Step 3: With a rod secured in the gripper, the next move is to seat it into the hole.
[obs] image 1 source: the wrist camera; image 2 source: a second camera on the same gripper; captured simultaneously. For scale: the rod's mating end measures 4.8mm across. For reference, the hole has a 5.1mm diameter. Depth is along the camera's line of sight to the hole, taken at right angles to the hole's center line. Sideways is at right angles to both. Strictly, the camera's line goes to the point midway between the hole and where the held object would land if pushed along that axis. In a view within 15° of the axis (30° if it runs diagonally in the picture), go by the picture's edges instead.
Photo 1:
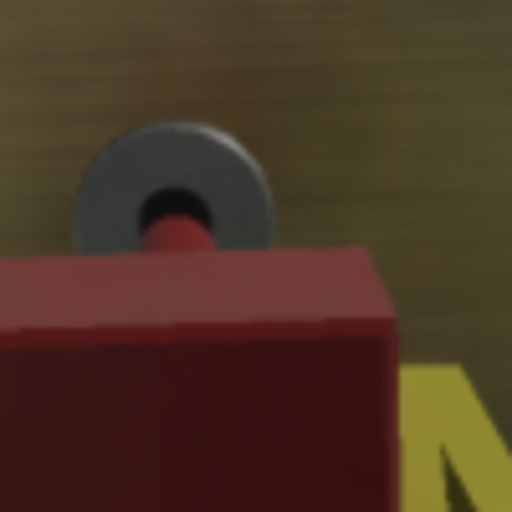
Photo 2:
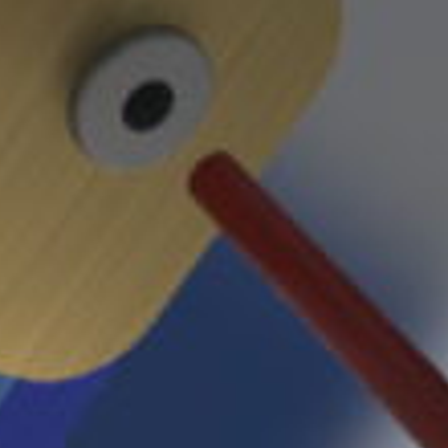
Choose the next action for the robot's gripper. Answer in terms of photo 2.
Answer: It's lined up and straight, so push it straight in.
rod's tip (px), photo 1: [176, 255]
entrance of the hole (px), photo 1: [174, 224]
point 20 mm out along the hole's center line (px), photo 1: [174, 292]
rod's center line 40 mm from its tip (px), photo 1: [171, 463]
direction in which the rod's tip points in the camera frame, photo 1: [-0.01, -0.07, 1.00]
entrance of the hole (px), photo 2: [148, 106]
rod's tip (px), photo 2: [212, 176]
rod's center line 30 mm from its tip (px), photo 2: [429, 408]
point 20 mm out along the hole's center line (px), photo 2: [273, 241]
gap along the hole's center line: 11 mm
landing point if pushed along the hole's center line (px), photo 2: [148, 107]
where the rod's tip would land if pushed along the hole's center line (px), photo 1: [176, 222]
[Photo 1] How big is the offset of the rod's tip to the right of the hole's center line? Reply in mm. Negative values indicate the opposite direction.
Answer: 0
